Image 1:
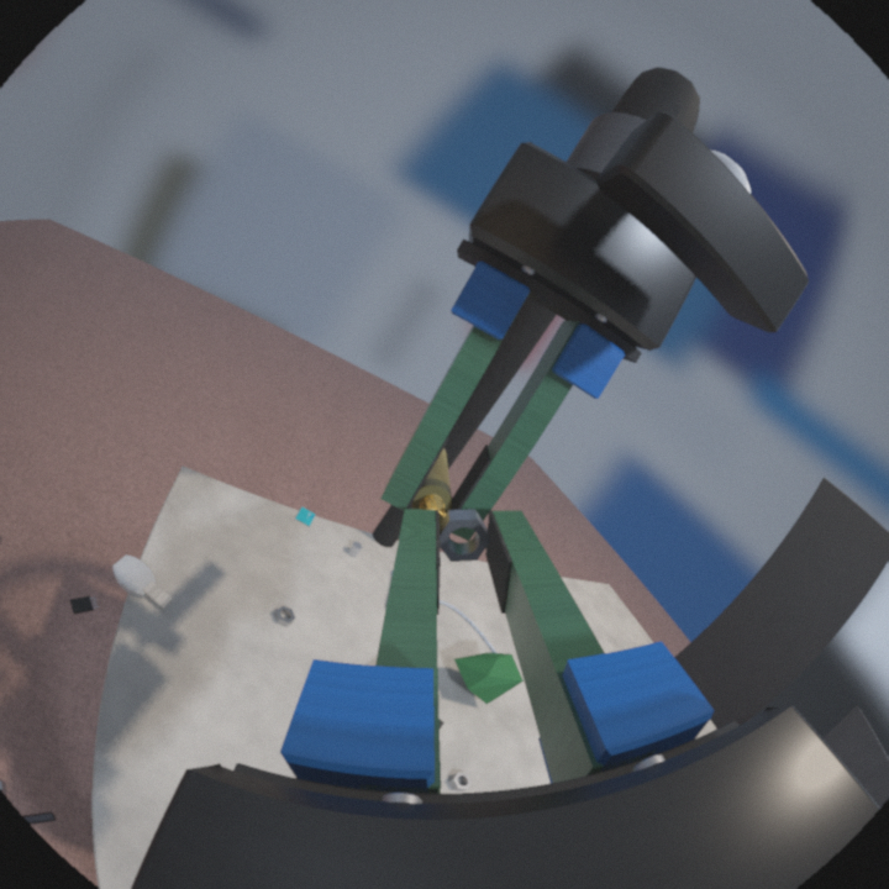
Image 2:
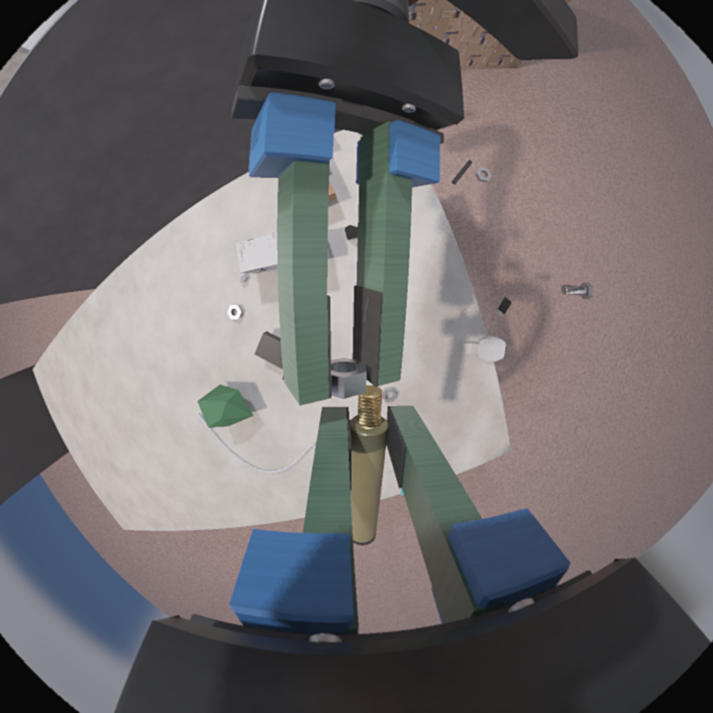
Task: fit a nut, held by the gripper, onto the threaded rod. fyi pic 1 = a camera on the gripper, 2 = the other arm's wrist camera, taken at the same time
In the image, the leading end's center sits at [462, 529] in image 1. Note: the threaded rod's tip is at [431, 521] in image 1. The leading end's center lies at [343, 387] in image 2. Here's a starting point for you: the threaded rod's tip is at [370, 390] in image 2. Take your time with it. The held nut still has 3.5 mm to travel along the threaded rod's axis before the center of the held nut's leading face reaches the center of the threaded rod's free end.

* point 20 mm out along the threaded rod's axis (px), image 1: [431, 542]
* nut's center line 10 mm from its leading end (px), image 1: [463, 541]
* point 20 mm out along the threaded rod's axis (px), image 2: [372, 350]
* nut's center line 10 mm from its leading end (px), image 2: [343, 367]
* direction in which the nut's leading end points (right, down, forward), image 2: [-0.02, 0.94, 0.35]
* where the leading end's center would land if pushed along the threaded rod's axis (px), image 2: [343, 394]
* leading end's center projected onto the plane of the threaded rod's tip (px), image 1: [461, 526]
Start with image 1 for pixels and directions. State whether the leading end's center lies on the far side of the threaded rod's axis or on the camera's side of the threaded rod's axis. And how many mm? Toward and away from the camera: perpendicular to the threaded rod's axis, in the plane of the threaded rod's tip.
far side, 4 mm
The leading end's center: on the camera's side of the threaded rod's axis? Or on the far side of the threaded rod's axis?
far side
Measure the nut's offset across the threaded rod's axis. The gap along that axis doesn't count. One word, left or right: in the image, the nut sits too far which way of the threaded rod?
right
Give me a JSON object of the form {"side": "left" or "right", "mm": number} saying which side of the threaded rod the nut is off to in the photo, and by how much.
{"side": "right", "mm": 13}
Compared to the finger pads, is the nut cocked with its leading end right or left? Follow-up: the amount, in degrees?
0°
